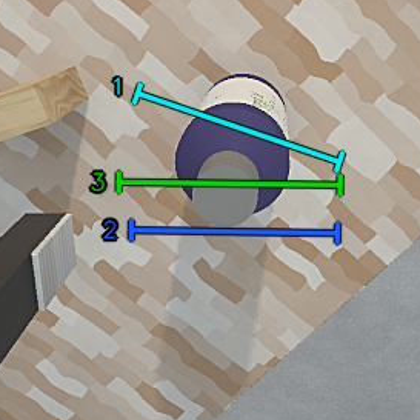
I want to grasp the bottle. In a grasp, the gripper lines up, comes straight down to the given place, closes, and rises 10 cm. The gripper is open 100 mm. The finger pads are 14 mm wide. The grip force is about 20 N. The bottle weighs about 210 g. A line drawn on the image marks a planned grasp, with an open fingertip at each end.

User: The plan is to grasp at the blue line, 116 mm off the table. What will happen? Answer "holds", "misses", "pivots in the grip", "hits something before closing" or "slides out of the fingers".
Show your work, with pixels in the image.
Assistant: Open fingertips: (131, 230) and (337, 233)
Way in: clear.
Between the pads: nothing. They close 6 mm to the side of it.
Answer: misses
